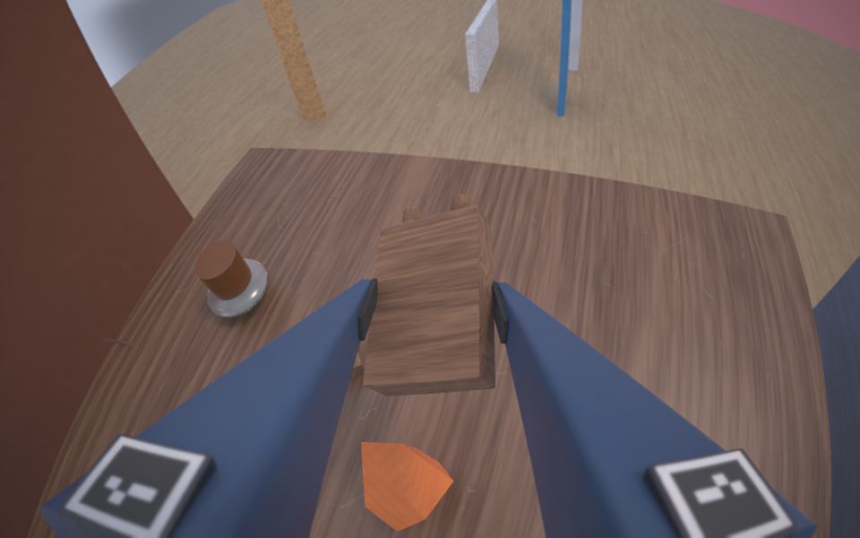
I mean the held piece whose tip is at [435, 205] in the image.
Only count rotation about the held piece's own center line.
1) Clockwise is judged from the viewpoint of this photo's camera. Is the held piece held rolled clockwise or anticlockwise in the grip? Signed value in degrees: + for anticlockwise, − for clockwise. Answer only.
26
